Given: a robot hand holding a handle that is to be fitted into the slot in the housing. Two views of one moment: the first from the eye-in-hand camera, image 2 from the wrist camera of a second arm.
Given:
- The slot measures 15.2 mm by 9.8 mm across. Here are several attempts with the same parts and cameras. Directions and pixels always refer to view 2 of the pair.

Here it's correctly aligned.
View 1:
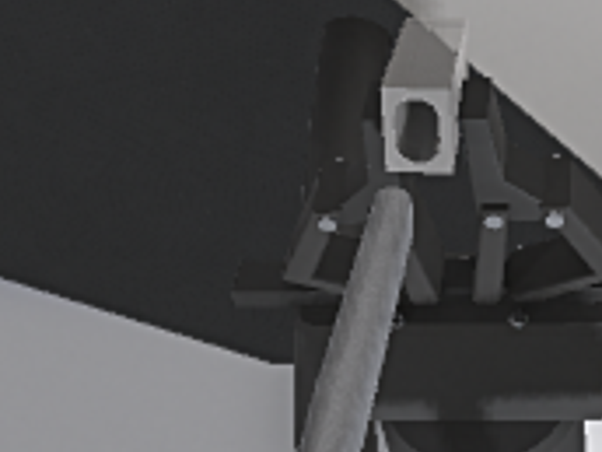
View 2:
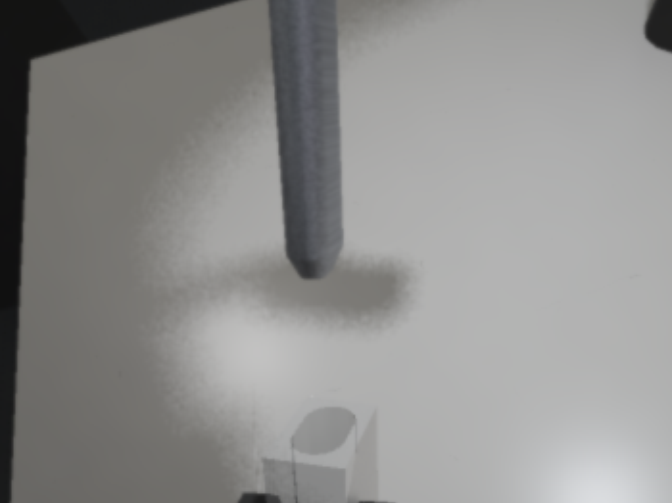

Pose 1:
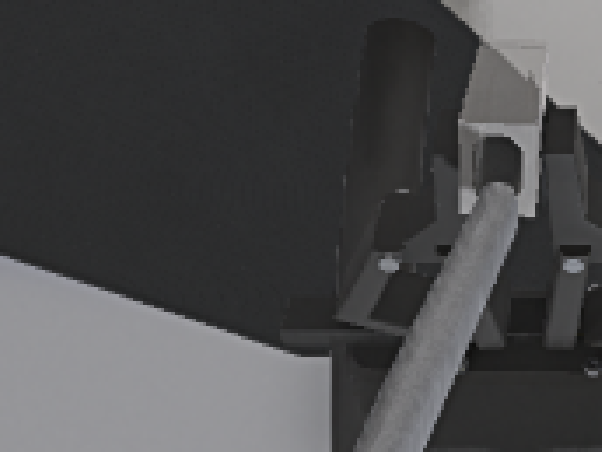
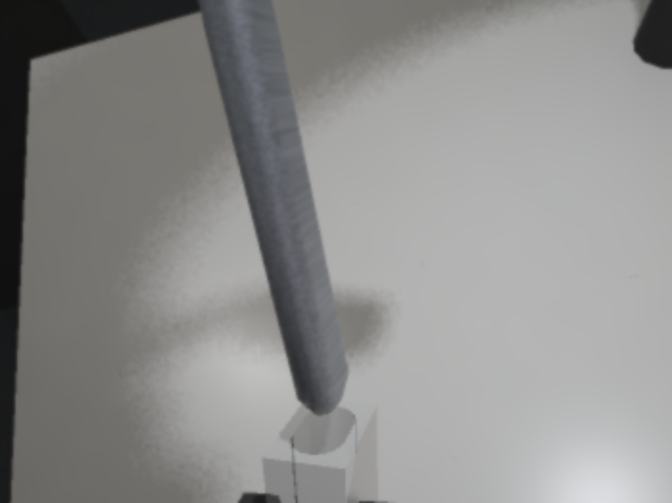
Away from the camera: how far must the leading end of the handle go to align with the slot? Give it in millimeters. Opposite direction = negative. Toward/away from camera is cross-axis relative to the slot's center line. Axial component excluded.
+3
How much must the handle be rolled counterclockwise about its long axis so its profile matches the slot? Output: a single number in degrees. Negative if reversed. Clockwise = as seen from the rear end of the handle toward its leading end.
0
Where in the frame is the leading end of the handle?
(327, 403)
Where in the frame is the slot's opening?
(324, 429)
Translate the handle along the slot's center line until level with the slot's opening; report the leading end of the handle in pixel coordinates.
(329, 437)

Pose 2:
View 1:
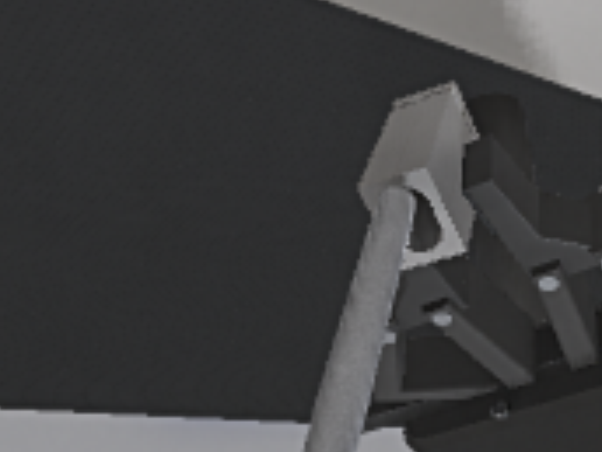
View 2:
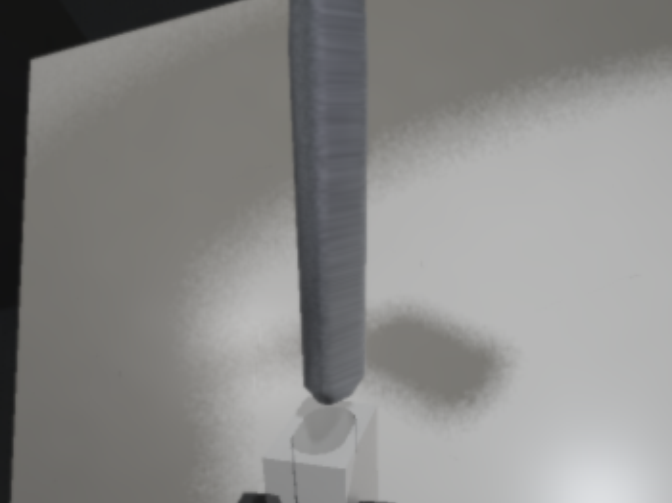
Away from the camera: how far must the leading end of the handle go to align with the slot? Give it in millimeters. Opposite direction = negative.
-6
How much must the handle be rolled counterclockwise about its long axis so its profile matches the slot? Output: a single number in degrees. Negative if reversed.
+34
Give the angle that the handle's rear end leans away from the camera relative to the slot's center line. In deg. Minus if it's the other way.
-2
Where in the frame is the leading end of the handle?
(335, 395)
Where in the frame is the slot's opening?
(324, 429)
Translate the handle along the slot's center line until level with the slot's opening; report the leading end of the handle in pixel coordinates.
(335, 411)
